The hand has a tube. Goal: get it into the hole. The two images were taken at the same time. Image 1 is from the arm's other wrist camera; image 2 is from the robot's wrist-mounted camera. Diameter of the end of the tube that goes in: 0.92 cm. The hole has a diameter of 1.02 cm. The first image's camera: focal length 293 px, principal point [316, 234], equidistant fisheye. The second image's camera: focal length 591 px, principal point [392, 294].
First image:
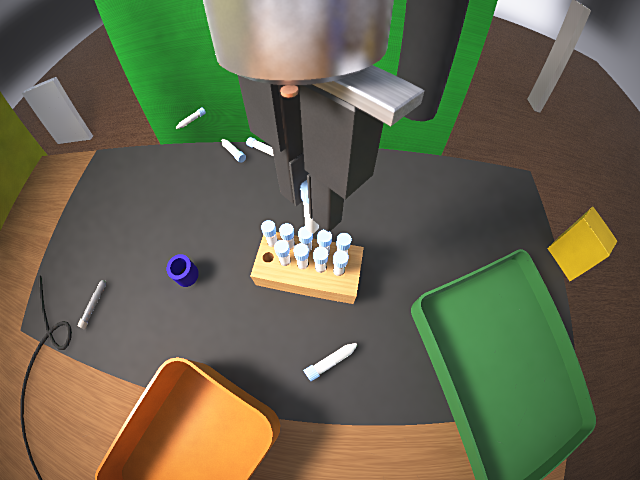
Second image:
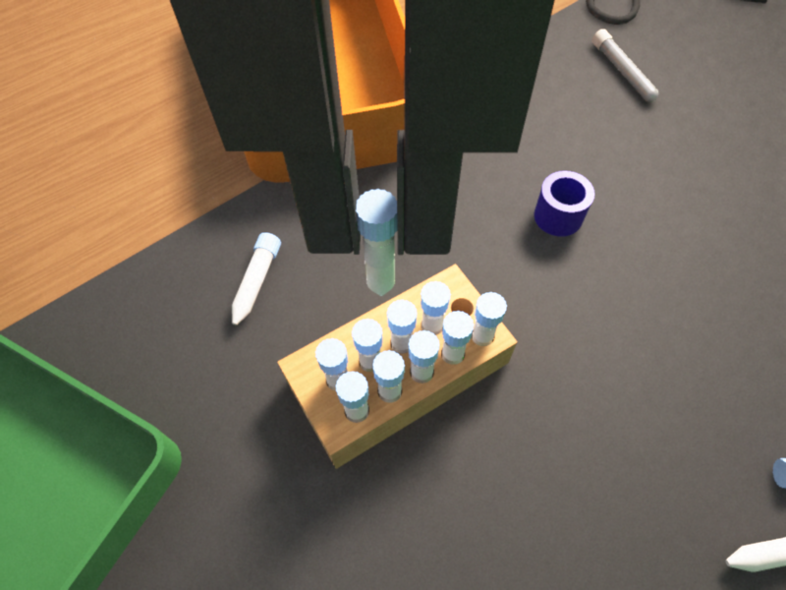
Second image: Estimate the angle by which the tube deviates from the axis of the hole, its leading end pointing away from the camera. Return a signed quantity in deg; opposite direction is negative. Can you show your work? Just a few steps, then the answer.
If it were straight, the tube would be seen about 29° from end-on
It's seen about 28° from end-on
Its rear end leans 29 - 28 = 1° closer to the camera, so its leading end points farther from the camera
Final answer: +1
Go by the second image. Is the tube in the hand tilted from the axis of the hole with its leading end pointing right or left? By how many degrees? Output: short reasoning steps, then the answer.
Leading end at [381, 292]
30 mm back along its center line: [379, 245]
If it were straight, that would be at [378, 243]
The difference has a component of 1.0 px right
At about 3.37 px/mm, that's 1.0 / 3.37 = 0.3 mm
Its rear end leans asin(0.3 / 30) = 1° that way, so its leading end points left
Final answer: left, 1 degree
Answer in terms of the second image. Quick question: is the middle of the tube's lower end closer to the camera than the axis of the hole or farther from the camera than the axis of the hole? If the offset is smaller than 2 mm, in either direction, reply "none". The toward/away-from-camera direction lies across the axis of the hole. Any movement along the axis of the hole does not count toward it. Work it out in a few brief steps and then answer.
The second image: leading end at [381, 292], hole at [462, 308]
The first image: leading end at [312, 232], hole at [268, 257]
Let g be the gap along the axis, d the offset away from the second image's camera, and s the offset to the right in the second image
s ≈ -31.4 mm
In the second image it looks -0.1 mm out along the axis: 0.47 g + 0.87 d + 0.11 s = -0.1
In the first image it looks 5.0 mm out along the axis: 0.45 g - 0.28 d + 0.85 s = 5.0
Solving: g = 54.5 mm, d = -25.6 mm
Final answer: closer
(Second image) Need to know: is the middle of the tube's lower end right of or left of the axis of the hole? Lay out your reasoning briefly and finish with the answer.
Leading end at [381, 292], hole at [462, 308]
Gap along the axis ≈ 55.1 mm
Pushed straight in, it lands at [385, 356]
Its miss has a component of 72.9 px left
Scale that way ≈ 2.32 px/mm
Offset = 72.9 / 2.32 = 31.4 mm
Final answer: left
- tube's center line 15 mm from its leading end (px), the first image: [312, 220]
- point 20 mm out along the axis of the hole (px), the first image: [264, 247]
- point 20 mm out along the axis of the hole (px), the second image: [466, 285]
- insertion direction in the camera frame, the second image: [0.01, 0.49, 0.87]
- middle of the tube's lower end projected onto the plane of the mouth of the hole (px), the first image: [314, 263]
